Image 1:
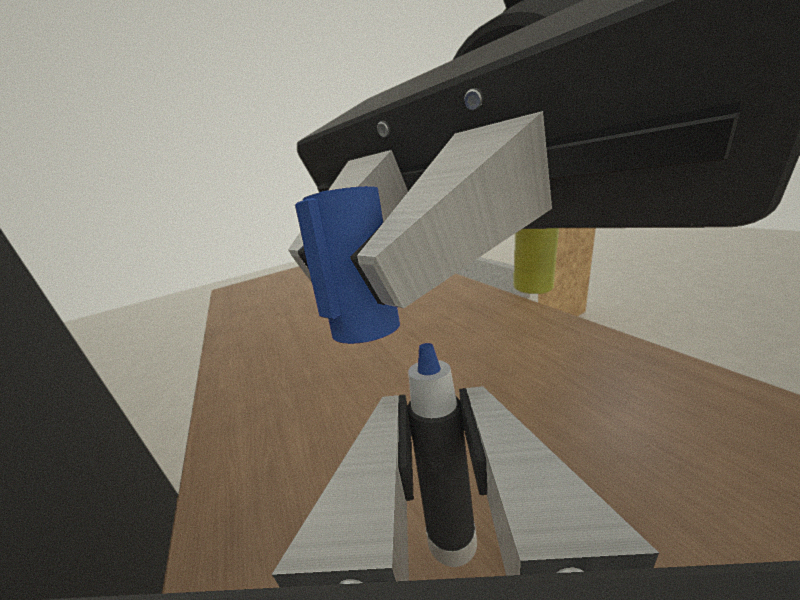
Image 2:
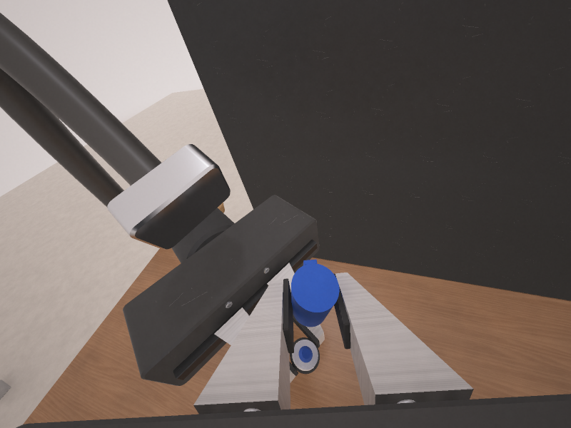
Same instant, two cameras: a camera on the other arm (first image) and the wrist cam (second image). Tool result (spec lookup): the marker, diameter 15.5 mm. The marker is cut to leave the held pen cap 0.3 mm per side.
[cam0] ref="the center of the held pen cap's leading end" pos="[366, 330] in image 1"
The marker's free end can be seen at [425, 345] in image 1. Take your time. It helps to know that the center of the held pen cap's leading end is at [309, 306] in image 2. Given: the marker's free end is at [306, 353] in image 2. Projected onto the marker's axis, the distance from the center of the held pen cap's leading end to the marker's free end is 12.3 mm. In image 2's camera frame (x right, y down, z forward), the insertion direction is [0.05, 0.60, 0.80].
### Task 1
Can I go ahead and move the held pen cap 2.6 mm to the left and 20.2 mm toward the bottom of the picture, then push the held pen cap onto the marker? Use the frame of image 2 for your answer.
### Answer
Yes. It's already straight, so go ahead.
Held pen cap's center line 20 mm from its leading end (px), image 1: [353, 259]
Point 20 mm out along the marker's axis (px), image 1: [418, 286]
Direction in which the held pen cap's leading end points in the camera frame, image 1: [0.16, 0.97, 0.21]
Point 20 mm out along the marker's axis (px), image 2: [308, 351]
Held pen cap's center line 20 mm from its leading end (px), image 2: [312, 297]
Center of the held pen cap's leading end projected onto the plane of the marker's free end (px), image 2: [308, 311]
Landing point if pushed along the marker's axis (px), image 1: [373, 370]
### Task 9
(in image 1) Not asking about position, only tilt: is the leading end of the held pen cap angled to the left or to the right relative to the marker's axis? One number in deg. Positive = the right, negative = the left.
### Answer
1
